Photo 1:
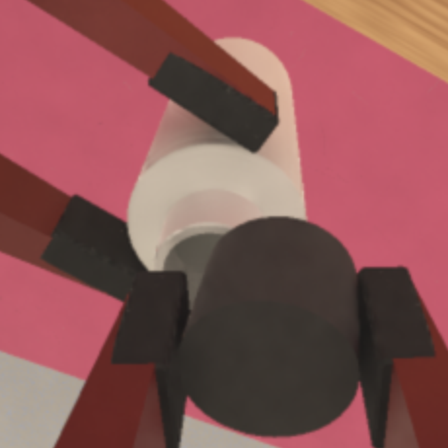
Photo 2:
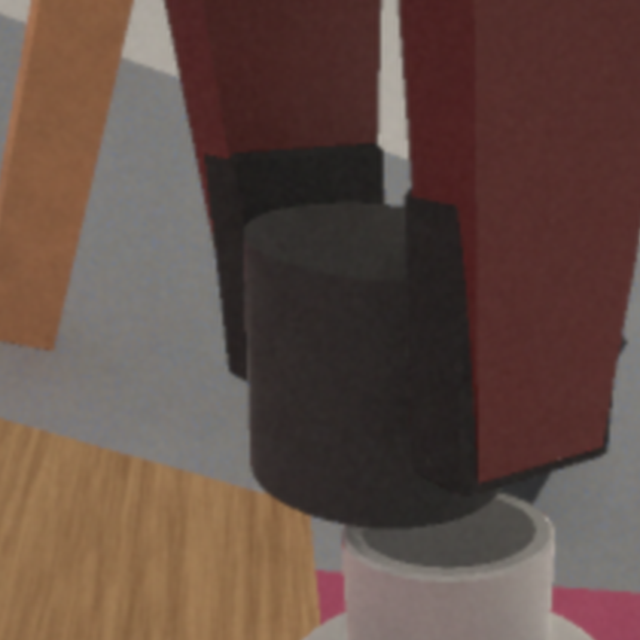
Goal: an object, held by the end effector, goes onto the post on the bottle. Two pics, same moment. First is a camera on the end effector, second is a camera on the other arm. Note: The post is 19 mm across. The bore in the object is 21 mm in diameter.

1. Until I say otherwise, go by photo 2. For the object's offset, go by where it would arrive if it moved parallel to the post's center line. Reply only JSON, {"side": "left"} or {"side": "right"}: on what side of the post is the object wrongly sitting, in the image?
{"side": "left"}

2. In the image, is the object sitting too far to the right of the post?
No

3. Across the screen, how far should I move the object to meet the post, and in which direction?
6.3 mm to the right

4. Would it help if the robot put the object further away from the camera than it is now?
No

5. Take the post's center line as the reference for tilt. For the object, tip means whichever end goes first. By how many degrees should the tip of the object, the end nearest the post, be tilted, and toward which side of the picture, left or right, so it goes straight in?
5° to the right

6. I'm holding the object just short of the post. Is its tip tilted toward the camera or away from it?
Away from the camera.
